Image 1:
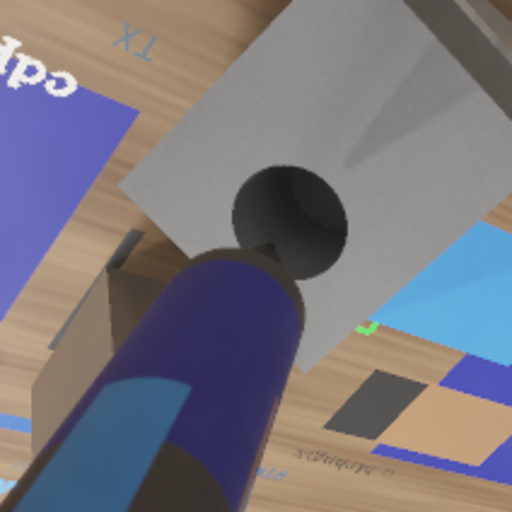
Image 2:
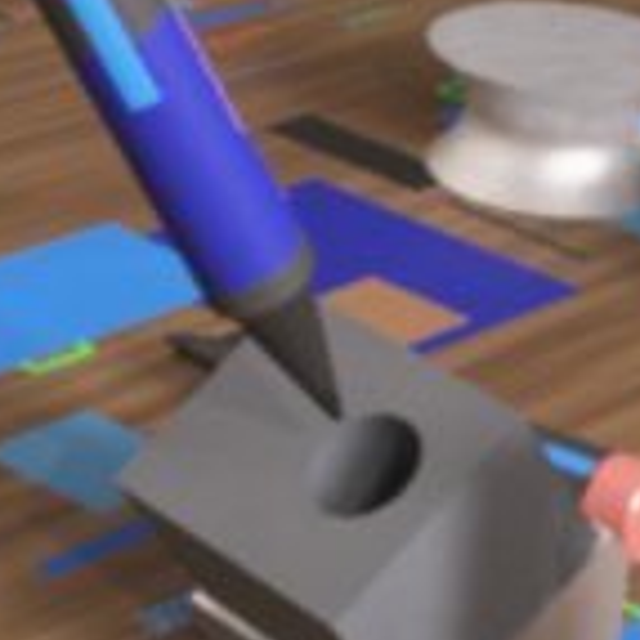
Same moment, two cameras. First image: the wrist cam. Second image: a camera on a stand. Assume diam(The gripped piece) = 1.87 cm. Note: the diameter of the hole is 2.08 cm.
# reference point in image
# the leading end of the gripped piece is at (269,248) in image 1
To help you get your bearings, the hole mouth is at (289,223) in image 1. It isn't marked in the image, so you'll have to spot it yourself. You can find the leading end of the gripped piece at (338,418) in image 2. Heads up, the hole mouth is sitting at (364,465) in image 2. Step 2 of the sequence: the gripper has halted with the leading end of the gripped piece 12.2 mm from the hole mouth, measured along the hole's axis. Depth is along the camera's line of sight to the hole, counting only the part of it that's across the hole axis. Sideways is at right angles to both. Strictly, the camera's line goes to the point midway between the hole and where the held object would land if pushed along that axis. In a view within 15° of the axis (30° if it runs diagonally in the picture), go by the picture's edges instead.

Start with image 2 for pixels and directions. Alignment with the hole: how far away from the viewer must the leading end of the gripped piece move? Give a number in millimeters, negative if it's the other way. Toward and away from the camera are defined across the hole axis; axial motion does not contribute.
-0.3
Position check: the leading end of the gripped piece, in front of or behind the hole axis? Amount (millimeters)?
behind, 0.3 mm
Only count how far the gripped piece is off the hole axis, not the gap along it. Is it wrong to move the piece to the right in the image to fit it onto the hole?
Yes
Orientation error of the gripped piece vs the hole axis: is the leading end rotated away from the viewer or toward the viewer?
toward
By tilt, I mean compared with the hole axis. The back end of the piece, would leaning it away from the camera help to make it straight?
No
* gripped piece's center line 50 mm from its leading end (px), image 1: (204,372)
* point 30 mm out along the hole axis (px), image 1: (222,278)
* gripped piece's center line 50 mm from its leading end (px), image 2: (208,185)
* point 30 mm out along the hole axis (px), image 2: (289,357)
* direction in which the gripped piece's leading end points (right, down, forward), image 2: [0.36, 0.78, 0.51]
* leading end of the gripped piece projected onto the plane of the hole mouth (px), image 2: (368,461)
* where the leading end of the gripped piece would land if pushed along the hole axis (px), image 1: (293,228)
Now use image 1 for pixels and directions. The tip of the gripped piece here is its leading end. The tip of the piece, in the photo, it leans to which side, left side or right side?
left
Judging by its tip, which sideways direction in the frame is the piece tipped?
Left
